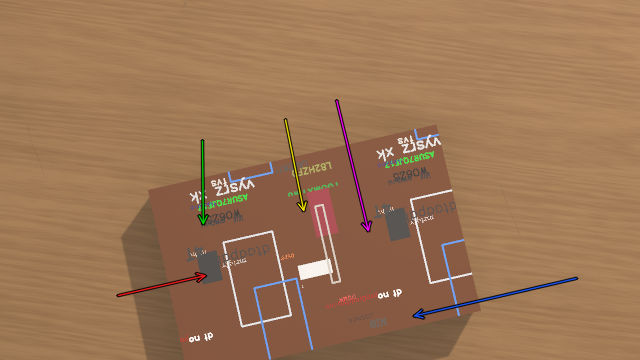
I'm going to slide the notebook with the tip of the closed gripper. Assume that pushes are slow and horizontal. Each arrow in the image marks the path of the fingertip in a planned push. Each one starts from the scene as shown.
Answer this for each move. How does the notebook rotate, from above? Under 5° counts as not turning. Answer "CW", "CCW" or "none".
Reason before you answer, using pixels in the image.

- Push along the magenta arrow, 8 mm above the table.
Center of mass: (313, 249)
Path: (336, 100) to (368, 230)
Looking along the push, its line passes 28 mm left of the center of mass.
Pushing on the left turns it clockwise.
Answer: CW

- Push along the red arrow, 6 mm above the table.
Center of mass: (313, 249)
Path: (117, 295) to (204, 275)
Looking along the push, its line passes 1 mm right of the center of mass.
That leaves almost no lever to turn it.
Answer: none

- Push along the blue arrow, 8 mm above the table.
Center of mass: (313, 249)
Path: (576, 278) to (414, 315)
Looking along the push, its line passes 41 mm left of the center of mass.
Pushing on the left turns it clockwise.
Answer: CW
